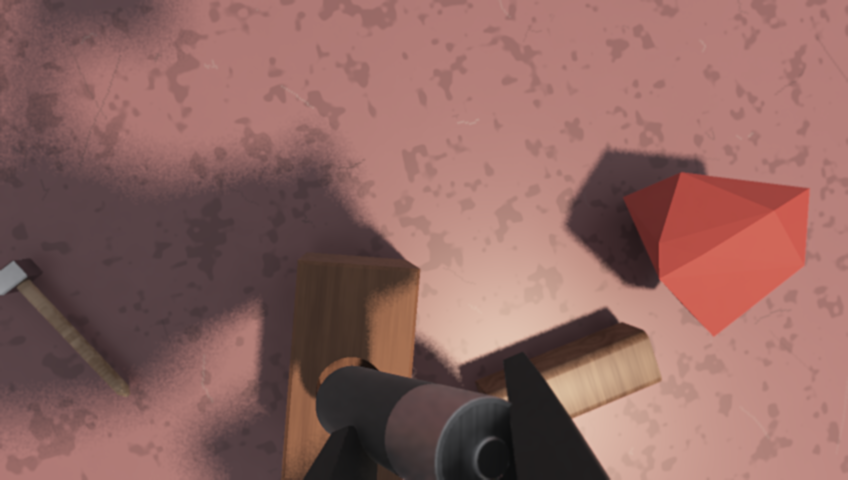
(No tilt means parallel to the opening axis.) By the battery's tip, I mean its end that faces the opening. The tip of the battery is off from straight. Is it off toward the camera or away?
away
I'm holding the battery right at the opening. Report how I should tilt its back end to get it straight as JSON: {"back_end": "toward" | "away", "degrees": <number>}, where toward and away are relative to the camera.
{"back_end": "away", "degrees": 9}
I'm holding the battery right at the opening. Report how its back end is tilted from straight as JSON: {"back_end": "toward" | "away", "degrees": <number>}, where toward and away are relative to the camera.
{"back_end": "toward", "degrees": 9}
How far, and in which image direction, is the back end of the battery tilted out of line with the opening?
19° to the right
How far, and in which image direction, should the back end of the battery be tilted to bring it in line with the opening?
19° to the left
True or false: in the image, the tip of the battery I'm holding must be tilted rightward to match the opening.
True
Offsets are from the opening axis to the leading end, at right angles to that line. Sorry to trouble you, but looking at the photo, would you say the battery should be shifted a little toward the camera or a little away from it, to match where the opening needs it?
away
